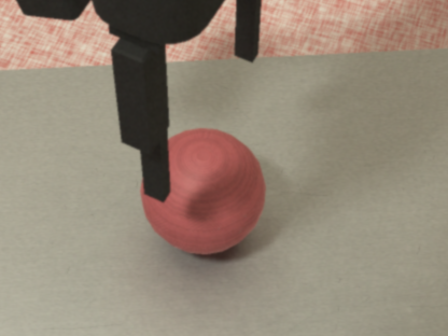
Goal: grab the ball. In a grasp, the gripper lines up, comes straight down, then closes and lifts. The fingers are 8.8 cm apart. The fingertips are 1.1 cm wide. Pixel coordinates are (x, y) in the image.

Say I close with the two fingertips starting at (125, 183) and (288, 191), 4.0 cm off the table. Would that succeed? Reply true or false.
true
